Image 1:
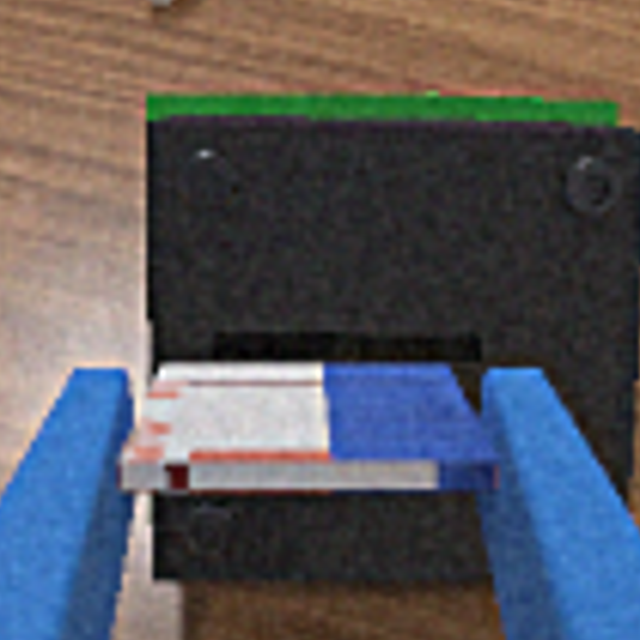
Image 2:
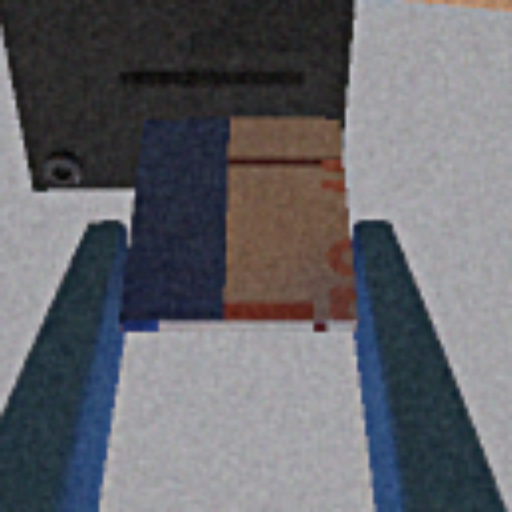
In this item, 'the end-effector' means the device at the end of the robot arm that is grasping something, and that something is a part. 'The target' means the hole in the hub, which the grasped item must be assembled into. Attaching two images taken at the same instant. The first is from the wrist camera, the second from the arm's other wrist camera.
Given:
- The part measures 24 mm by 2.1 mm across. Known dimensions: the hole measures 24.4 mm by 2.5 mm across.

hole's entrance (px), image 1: (348, 347)
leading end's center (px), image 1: (304, 376)
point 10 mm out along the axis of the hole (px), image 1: (352, 367)
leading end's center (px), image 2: (241, 124)
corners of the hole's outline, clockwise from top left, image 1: (214, 332), (481, 335), (480, 362), (214, 359)
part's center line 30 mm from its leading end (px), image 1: (308, 467)
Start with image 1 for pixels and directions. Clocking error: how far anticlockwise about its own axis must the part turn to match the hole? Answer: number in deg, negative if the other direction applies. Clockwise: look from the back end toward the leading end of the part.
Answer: 0
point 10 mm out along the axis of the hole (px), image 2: (209, 125)
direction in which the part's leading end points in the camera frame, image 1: [0.00, -0.24, 0.97]
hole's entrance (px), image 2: (211, 78)
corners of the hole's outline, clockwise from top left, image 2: (119, 71), (304, 71), (303, 86), (120, 86)
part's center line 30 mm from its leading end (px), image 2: (239, 312)
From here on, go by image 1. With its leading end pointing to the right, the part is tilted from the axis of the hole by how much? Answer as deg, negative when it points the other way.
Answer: 0
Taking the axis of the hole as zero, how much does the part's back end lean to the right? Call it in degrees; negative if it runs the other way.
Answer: 0
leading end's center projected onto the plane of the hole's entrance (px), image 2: (242, 73)
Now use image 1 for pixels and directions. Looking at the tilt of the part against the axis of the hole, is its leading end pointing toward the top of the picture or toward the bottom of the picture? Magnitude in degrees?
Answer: 0 degrees
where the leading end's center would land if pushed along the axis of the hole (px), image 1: (303, 354)
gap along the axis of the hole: 1.06 cm
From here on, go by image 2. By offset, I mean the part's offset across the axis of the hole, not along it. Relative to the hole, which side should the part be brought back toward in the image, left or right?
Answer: Left
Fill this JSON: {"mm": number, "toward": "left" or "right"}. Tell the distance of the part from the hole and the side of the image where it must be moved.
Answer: {"mm": 4.0, "toward": "left"}
